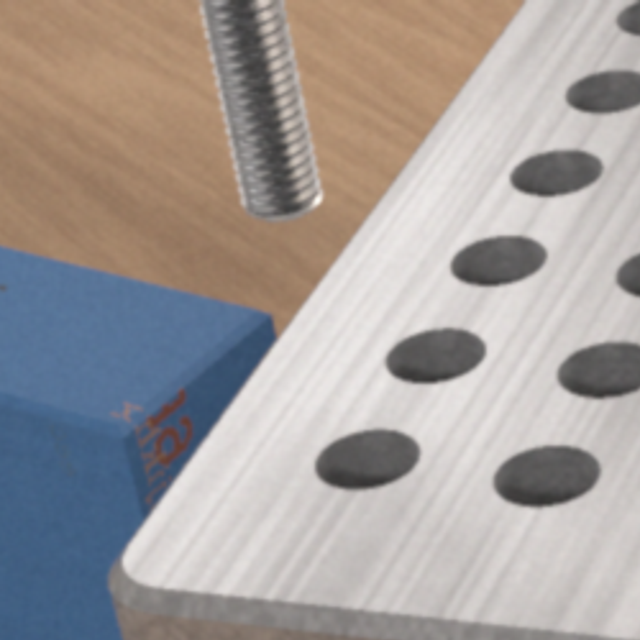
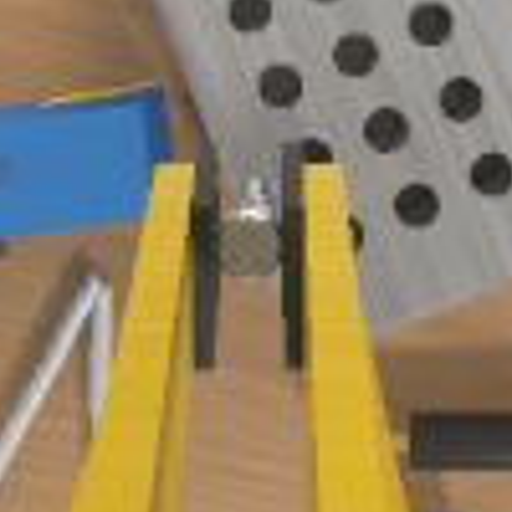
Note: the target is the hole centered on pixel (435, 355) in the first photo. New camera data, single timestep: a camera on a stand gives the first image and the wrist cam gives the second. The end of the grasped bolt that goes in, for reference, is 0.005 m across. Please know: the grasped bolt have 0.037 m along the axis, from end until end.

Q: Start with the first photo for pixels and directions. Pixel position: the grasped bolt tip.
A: (283,203)
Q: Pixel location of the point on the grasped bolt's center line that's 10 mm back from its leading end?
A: (252,56)
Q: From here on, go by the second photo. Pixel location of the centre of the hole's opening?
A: (311,161)
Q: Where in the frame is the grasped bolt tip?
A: (257,197)
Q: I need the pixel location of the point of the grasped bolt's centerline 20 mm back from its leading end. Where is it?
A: (253,221)
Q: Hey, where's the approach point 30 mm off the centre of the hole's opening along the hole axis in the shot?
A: (316,194)
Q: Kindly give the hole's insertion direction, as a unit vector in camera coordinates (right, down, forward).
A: [0.00, 0.01, 1.00]
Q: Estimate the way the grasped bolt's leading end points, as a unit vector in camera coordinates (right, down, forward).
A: [0.01, 0.02, 1.00]
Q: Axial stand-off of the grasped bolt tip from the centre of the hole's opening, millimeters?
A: 11 mm
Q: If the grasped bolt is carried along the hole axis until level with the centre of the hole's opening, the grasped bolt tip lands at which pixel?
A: (258,185)
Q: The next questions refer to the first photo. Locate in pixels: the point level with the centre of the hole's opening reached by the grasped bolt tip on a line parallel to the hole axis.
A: (313,349)
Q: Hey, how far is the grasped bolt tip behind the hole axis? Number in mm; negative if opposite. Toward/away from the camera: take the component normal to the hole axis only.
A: +4
